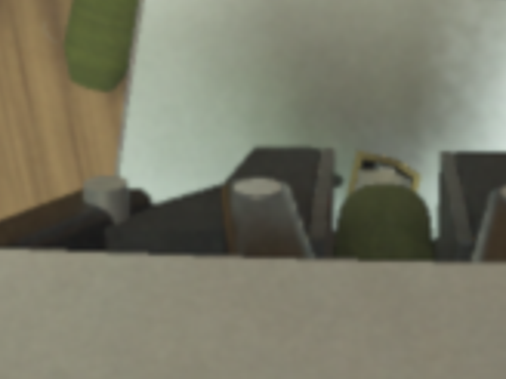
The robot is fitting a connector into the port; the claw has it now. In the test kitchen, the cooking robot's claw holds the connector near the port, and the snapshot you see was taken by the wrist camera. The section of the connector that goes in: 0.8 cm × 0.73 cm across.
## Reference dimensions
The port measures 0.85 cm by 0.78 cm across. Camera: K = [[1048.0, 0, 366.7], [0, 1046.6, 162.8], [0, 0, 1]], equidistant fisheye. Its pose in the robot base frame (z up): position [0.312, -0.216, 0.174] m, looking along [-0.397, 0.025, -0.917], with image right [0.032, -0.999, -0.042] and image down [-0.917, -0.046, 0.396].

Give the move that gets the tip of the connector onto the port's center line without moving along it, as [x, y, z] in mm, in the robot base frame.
[0.0, 0.2, 0.0]
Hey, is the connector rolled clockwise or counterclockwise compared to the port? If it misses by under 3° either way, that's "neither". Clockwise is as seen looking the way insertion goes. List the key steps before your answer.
Across its tip, its midline runs from (357, 196) to (409, 197)
Matched to the port, that would run from (357, 191) to (408, 202)
So it's rolled about 11° counterclockwise
Answer: Counterclockwise
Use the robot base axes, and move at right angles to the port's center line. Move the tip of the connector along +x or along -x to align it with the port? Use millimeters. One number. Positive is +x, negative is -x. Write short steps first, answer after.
Move right ≈ -0.2 mm, along [-0.02, -1.00, 0.00]
Move farther from the camera ≈ 0.0 mm, along [-1.00, 0.02, 0.00]
x: -0.2 × -0.02 + 0.0 × -1.0 = 0.0 mm
Answer: 0.0
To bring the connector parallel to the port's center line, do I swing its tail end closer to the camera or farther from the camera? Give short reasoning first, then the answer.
If it were straight, the connector would be seen about 25° from end-on
It's seen about 20° from end-on
Its tail end leans 25 - 20 = 5° closer to the camera, so its tip points farther from the camera
Answer: Farther
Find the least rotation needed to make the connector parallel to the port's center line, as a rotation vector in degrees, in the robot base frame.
[-2, -5, 0]
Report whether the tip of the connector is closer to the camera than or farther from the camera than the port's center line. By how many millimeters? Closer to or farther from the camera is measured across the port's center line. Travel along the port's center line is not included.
0.0 mm
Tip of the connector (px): (383, 197)
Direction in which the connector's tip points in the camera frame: [0.01, -0.32, 0.95]
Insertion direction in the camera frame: [0.04, -0.40, 0.92]
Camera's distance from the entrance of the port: 14.9 cm
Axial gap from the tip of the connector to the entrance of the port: 2.2 mm
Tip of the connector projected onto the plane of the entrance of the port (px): (383, 190)
